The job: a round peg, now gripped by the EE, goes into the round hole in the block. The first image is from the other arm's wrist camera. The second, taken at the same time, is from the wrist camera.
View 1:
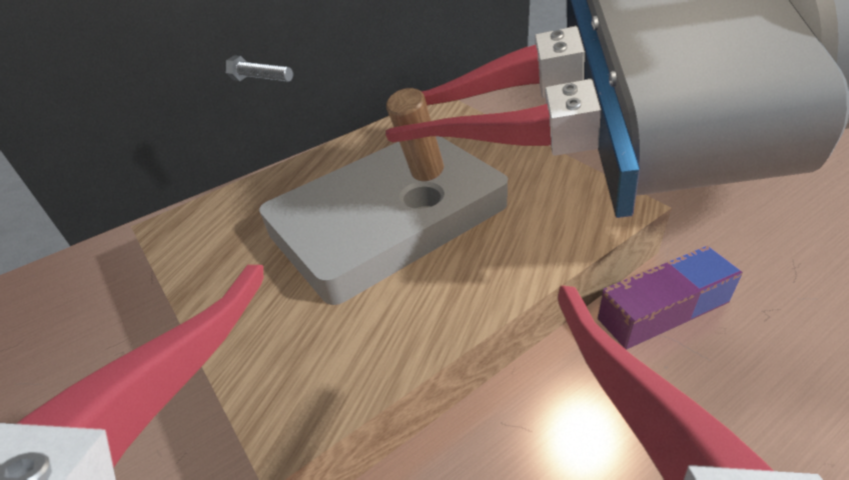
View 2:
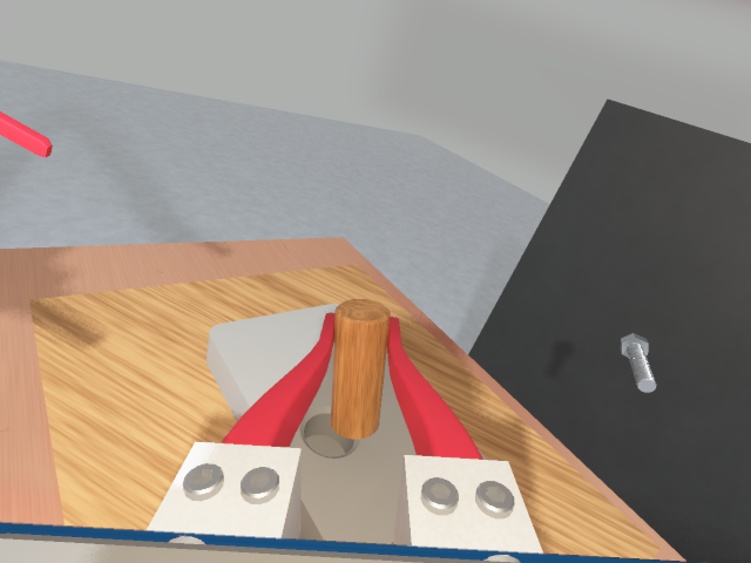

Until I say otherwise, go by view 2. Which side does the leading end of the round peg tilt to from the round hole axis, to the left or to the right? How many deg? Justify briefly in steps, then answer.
Leading end at (354, 423)
30 mm back along its center line: (360, 343)
If it were straight, that would be at (382, 355)
The difference has a component of 24.7 px to the left
At about 3.42 px/mm, that's 24.7 / 3.42 = 7.2 mm
Its back end leans asin(7.2 / 30) = 14° that way, so its leading end points to the right
Answer: 14 deg right
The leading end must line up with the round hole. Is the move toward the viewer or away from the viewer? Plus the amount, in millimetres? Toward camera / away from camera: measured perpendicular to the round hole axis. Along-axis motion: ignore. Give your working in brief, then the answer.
View 2: leading end at (354, 423), round hole at (330, 430)
View 1: leading end at (427, 169), round hole at (421, 194)
Let g be the gap along the axis, d the offset away from view 2's camera, and s the offset to the right in view 2
s ≈ 6.6 mm
In view 2 it looks 4.7 mm out along the axis: 0.65 g + 0.76 d - 0.03 s = 4.7
In view 1 it looks 3.9 mm across the axis (right is positive): -0.95 d + 0.31 s = 3.9
Solving: g = 9.8 mm, d = -2.0 mm
Answer: 2.0 mm away
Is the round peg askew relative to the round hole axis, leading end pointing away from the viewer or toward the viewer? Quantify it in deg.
5 deg toward
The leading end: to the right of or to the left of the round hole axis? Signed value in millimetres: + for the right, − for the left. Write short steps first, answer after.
Leading end at (354, 423), round hole at (330, 430)
Gap along the axis ≈ 9.8 mm
Pushed straight in, it lands at (347, 442)
Its miss has a component of 19.5 px to the right
Scale that way ≈ 2.95 px/mm
Offset = 19.5 / 2.95 = 6.6 mm
Answer: 6.6
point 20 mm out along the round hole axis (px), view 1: (417, 158)
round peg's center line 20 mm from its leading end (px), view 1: (417, 138)
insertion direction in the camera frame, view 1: [0.08, 0.74, 0.66]
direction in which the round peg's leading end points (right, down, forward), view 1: [0.23, 0.57, 0.79]
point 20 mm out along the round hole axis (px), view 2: (345, 390)
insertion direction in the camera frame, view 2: [-0.29, 0.82, 0.50]
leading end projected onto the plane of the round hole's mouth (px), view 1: (429, 186)
